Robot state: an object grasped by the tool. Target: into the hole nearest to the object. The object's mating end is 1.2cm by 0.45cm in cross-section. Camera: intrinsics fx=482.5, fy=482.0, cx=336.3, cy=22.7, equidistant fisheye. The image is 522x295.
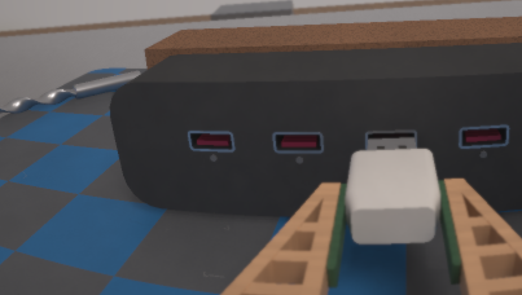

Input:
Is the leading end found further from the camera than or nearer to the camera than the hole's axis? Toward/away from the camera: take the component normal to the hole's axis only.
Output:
nearer

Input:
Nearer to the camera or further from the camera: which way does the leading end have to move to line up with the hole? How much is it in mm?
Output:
further, 1 mm

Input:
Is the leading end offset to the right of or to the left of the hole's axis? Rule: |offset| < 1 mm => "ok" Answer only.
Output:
ok

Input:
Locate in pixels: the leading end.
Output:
(391, 145)

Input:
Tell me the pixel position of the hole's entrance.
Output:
(391, 141)

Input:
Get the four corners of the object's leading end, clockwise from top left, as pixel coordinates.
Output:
(367, 138), (414, 137), (415, 152), (368, 154)

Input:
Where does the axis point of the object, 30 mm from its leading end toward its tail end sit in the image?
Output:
(393, 209)

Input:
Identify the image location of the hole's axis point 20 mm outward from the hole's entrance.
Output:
(392, 177)

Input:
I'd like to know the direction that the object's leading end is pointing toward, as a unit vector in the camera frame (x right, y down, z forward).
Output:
[0.09, -0.19, 0.98]

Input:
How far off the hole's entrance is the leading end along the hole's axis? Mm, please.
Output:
5 mm

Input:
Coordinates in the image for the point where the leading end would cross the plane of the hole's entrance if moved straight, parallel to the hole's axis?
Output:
(391, 137)

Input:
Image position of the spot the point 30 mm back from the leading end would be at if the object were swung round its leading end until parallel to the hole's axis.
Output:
(393, 209)

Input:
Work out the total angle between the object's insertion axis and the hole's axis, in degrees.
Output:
0.3 degrees
